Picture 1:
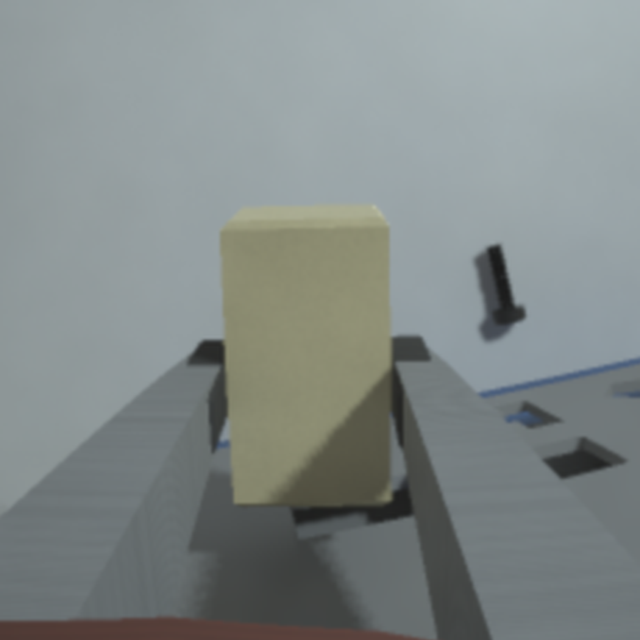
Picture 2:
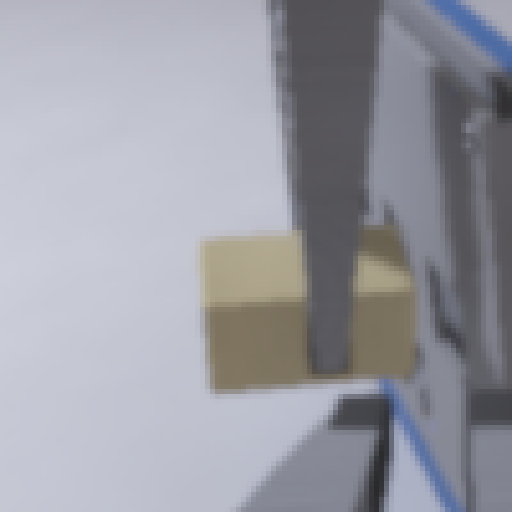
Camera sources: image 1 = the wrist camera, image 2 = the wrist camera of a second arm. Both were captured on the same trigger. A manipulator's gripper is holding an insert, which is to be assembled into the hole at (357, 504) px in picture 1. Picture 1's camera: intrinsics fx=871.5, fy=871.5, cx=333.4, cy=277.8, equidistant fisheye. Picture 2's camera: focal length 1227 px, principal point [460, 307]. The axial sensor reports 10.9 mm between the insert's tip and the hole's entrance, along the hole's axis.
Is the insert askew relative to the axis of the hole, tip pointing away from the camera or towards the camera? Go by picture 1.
away
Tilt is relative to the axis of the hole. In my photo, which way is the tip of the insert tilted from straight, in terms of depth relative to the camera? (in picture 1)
Away from the camera
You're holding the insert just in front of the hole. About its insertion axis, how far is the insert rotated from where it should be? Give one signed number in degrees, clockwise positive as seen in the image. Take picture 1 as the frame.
+8.5°
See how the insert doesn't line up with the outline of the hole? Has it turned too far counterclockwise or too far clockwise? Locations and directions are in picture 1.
clockwise
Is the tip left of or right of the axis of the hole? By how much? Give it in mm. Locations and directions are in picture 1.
left, 7.0 mm
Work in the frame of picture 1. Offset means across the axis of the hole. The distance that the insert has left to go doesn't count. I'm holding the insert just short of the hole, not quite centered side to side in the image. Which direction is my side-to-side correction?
Rightward.
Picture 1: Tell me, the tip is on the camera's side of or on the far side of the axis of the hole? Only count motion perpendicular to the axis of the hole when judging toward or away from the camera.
camera's side
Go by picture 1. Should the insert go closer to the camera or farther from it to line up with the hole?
Farther
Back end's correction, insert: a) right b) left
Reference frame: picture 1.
b
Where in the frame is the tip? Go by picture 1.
[314, 478]
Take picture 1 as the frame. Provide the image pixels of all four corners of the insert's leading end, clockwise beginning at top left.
[254, 456], [376, 453], [383, 504], [242, 507]
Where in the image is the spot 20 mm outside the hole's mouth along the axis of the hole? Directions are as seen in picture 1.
[341, 403]
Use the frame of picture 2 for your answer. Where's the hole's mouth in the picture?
[446, 322]
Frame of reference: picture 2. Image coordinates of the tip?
[407, 299]
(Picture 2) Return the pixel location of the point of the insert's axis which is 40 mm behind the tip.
[228, 314]
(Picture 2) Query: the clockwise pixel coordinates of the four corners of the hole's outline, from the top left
[425, 253], [459, 301], [468, 392], [435, 340]
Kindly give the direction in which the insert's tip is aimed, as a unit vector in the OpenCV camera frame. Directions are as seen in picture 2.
[0.98, -0.08, 0.20]
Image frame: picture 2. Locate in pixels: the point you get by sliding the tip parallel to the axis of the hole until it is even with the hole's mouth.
[452, 288]
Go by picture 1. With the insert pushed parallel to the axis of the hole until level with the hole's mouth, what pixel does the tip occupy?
[324, 537]
